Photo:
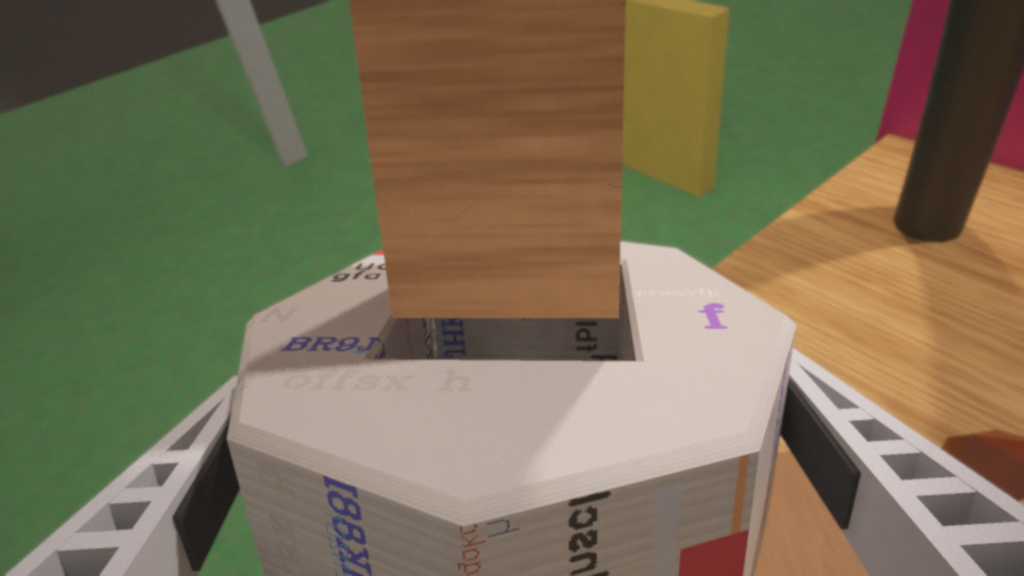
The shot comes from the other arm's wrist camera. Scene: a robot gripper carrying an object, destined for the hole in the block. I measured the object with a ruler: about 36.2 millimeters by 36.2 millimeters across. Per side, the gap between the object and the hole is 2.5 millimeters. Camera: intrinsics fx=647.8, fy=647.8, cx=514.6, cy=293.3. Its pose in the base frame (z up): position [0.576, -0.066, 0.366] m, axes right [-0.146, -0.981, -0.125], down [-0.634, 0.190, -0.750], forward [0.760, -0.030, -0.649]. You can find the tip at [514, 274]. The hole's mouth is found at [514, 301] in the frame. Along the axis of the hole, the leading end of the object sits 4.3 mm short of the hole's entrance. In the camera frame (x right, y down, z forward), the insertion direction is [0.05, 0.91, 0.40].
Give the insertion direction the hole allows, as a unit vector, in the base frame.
[-0.28, 0.12, -0.95]
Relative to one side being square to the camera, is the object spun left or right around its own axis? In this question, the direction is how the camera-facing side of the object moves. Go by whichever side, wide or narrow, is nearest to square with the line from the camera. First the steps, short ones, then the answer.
Across its tip, its midline runs from [418, 275] to [613, 274]
Square to the camera, that would run from [416, 279] to [612, 269]
So it's rolled about 7° left
Answer: Left
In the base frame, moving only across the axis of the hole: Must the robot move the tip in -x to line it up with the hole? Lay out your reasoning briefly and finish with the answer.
Move right ≈ -0.3 mm, along [-0.11, -0.99, -0.09]
Move away from the camera ≈ -2.4 mm, along [0.95, -0.08, -0.29]
x: -0.3 × -0.11 + -2.4 × 0.95 = -2.2 mm
Answer: Yes
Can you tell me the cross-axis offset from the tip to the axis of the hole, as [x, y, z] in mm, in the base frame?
[-2.3, 0.5, 0.7]
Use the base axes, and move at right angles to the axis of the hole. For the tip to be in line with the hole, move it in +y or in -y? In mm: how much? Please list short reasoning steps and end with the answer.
Move right ≈ -0.3 mm, along [-0.11, -0.99, -0.09]
Move away from the camera ≈ -2.4 mm, along [0.95, -0.08, -0.29]
y: -0.3 × -0.99 + -2.4 × -0.08 = 0.5 mm
Answer: +y, 0.5 mm
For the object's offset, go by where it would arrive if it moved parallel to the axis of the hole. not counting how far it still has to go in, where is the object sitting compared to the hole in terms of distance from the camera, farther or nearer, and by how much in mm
farther, 2.4 mm
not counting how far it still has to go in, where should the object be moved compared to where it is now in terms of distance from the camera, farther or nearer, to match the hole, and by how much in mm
nearer, 2.4 mm
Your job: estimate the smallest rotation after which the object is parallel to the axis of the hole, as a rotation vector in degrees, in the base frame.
[0, 0, 0]
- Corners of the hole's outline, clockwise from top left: [428, 261], [621, 260], [636, 358], [371, 356]
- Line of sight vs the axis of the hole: 66°
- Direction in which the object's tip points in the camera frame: [0.04, 0.91, 0.40]
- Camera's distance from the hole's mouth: 11.9 cm
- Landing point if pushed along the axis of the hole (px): [515, 296]
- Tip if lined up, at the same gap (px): [513, 279]
